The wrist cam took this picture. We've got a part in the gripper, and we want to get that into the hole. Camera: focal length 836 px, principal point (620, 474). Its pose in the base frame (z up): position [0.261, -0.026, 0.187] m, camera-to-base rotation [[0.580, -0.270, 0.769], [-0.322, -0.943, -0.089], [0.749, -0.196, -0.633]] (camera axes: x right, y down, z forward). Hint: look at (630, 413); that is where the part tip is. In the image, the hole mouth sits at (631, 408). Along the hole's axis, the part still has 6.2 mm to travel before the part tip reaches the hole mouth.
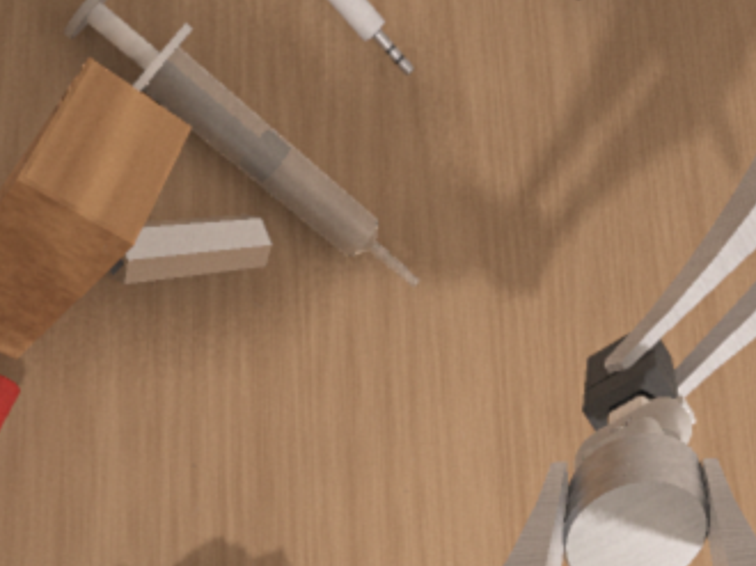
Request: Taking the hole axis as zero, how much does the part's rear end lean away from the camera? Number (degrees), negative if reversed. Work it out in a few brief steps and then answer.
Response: Leading end at (630, 413)
50 mm back along its center line: (635, 527)
If it were straight, that would be at (636, 526)
The difference has a component of 0.5 px further from the camera
At about 5.4 px/mm, that's 0.5 / 5.4 = 0.1 mm
Its rear end leans asin(0.1 / 50) = 0° that way
Answer: 0
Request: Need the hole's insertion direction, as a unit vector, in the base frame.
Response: [0.81, 0.33, -0.49]
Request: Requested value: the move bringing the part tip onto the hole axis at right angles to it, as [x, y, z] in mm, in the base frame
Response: [0.3, -1.3, -0.4]
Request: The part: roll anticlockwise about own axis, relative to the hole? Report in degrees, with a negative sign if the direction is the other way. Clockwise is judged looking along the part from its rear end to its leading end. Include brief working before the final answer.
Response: Across its leading end, its midline runs from (607, 426) to (654, 400)
Matched to the hole, that would run from (607, 426) to (654, 400)
So it's rolled about 0°
Answer: 0
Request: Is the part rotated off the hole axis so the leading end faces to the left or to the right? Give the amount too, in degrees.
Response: 0°
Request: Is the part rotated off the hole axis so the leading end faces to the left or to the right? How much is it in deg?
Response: 0°
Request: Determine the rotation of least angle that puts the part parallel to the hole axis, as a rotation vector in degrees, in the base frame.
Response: [0, 0, 0]
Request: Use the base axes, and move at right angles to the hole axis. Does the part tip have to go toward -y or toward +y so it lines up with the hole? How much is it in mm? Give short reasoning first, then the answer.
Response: Move to the right ≈ 0.2 mm, along [0.58, -0.28, 0.77]
Move further from the camera ≈ 1.4 mm, along [0.12, -0.90, -0.41]
y: 0.2 × -0.28 + 1.4 × -0.9 = -1.3 mm
Answer: 1.3 mm -y
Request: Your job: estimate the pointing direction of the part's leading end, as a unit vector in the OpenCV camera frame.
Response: [0.00, -0.43, 0.90]
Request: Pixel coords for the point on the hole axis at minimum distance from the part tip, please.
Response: (632, 419)
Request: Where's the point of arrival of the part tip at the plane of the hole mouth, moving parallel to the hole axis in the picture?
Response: (630, 403)
